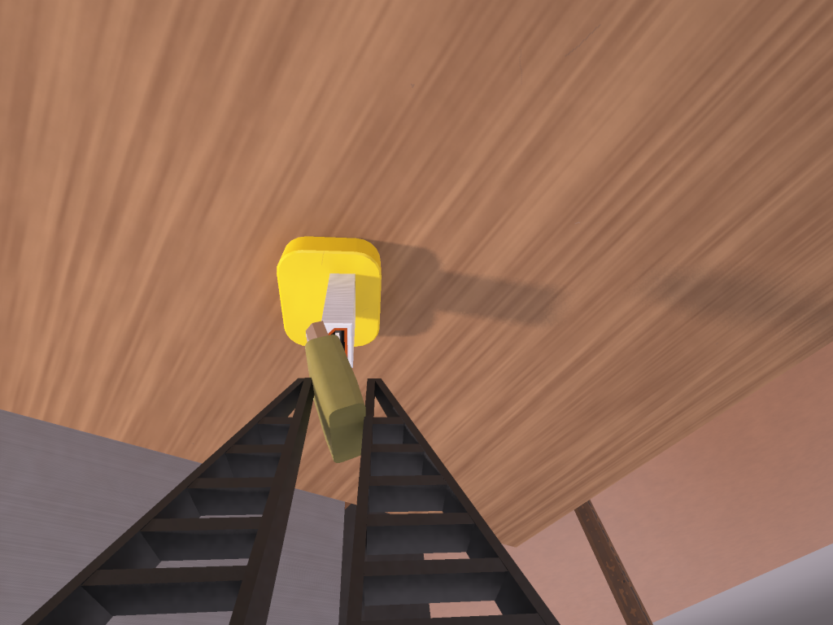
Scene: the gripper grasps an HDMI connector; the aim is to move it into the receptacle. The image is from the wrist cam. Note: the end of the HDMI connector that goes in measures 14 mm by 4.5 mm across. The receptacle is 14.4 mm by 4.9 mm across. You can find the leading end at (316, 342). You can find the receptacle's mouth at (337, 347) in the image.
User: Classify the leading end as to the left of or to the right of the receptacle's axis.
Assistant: Left
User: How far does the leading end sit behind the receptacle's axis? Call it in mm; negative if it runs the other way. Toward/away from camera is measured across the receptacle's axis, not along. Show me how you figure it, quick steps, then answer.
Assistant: Leading end at (316, 342), receptacle at (337, 347)
Gap along the axis ≈ 22.2 mm
Pushed straight in, it lands at (324, 297)
Its miss has a component of 47.3 px toward the viewer
Scale that way ≈ 2.49 px/mm
Offset = 47.3 / 2.49 = 19.0 mm
Answer: -19.0
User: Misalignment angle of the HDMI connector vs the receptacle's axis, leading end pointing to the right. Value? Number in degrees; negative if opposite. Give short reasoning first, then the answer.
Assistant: Leading end at (316, 342)
20 mm back along its center line: (336, 400)
If it were straight, that would be at (305, 399)
The difference has a component of 31.0 px to the right
At about 4.64 px/mm, that's 31.0 / 4.64 = 6.7 mm
Its rear end leans asin(6.7 / 20) = 20° that way, so its leading end points to the left
Answer: -20
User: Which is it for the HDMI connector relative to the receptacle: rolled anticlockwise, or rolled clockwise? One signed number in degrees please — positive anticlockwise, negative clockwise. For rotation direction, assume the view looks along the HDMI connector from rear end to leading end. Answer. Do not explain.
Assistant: 2
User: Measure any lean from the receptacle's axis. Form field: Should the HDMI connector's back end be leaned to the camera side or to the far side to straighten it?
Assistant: The back end should be leaned 2° to the camera side.
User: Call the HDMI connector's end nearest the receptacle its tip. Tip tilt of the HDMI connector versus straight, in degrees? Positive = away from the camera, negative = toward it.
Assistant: -2°
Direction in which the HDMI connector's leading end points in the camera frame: [-0.42, -0.60, 0.68]
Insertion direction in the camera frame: [-0.11, -0.56, 0.82]
